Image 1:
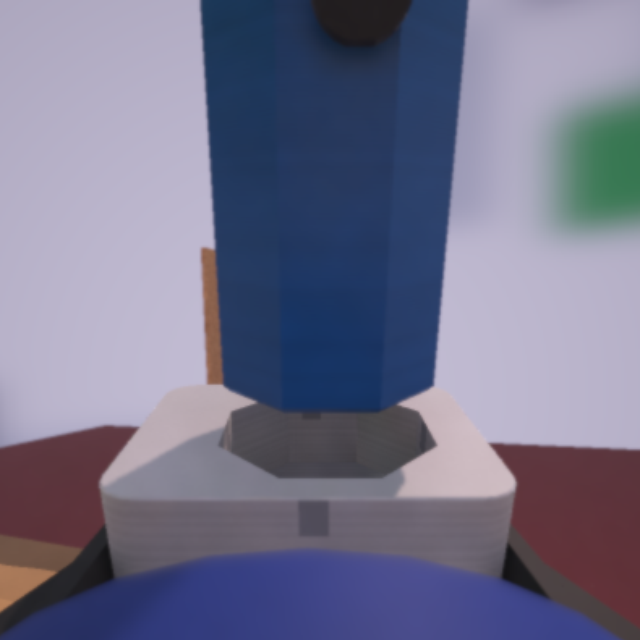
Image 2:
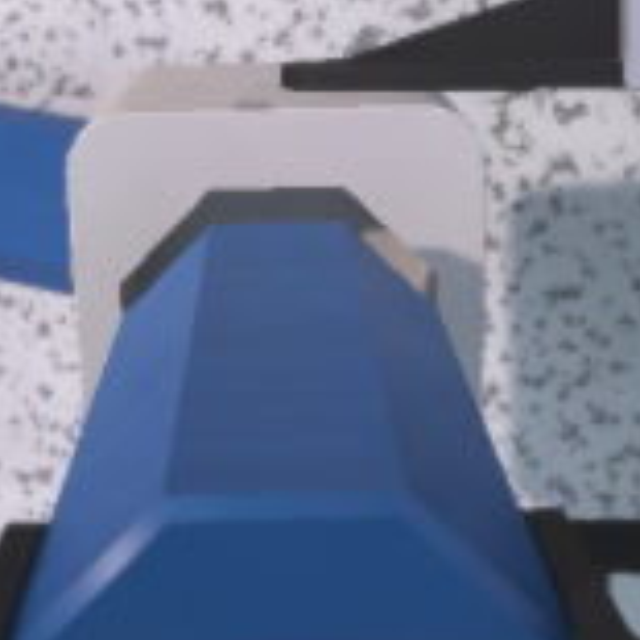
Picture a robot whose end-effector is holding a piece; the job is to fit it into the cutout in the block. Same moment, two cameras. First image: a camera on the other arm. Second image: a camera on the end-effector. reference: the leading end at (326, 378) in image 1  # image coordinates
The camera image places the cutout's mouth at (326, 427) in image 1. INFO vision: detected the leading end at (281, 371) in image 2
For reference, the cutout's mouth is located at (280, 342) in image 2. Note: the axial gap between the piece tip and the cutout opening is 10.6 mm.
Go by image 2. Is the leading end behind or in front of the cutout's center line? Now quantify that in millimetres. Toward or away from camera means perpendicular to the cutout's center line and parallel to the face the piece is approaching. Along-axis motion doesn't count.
0.0 mm
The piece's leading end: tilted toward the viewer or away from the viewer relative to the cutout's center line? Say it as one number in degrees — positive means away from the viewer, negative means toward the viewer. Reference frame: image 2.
0
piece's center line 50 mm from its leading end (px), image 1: (330, 92)
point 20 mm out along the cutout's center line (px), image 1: (327, 332)
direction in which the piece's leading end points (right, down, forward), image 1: [0.00, 0.94, 0.34]
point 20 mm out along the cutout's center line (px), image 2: (281, 400)
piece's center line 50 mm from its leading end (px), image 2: (286, 581)
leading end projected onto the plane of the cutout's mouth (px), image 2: (280, 342)
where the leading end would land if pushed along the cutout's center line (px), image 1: (326, 427)
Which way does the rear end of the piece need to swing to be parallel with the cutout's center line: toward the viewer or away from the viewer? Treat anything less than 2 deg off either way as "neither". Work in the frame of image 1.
neither
